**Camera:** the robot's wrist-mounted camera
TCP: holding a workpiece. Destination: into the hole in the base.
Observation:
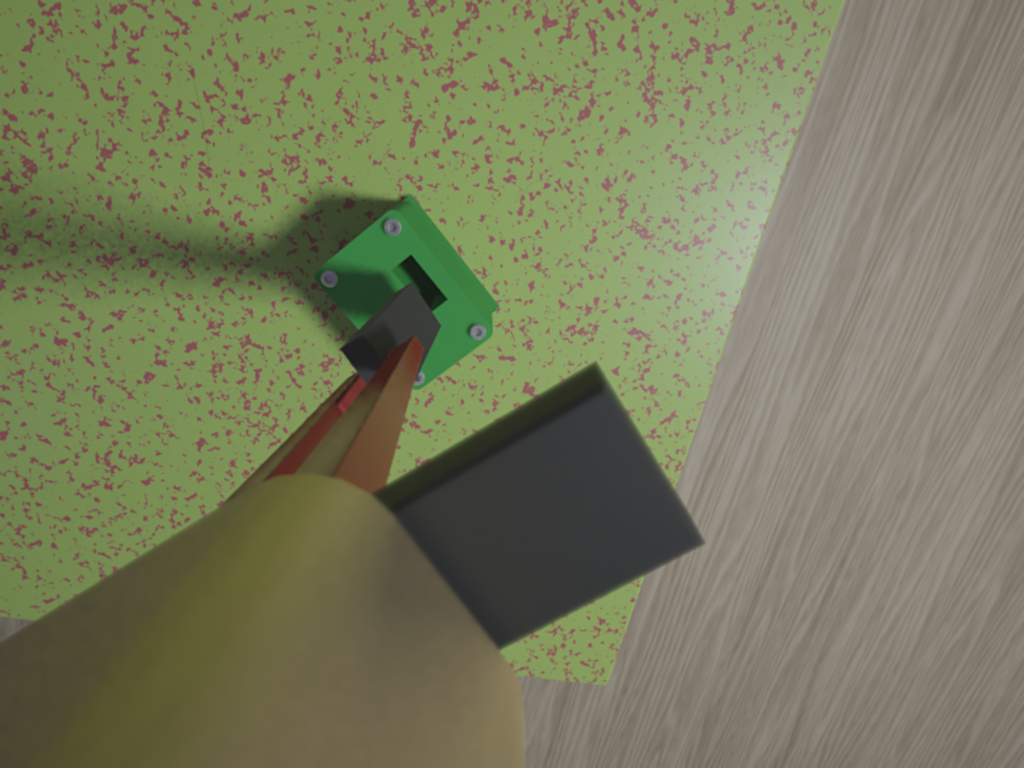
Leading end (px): (418, 309)
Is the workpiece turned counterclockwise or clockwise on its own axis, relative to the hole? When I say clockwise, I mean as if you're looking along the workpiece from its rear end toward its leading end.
Clockwise
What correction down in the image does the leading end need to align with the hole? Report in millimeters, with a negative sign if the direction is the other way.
-6.6
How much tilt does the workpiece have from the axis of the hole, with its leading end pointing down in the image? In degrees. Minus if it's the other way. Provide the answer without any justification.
2.3
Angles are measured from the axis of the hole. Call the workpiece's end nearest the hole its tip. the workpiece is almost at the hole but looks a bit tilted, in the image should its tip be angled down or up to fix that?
its tip should be angled up.
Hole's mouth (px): (419, 284)
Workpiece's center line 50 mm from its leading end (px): (394, 343)
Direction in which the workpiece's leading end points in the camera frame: [0.00, -0.33, 0.94]
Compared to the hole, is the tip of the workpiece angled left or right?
Right.
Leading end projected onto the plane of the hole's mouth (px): (422, 301)
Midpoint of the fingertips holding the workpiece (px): (386, 361)
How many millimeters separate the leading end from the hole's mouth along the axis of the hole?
Hard to tell from nearly end-on: roughly 0 to 19 mm. A side view would settle it.
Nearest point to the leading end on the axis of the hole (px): (416, 292)
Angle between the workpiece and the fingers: 1.1°
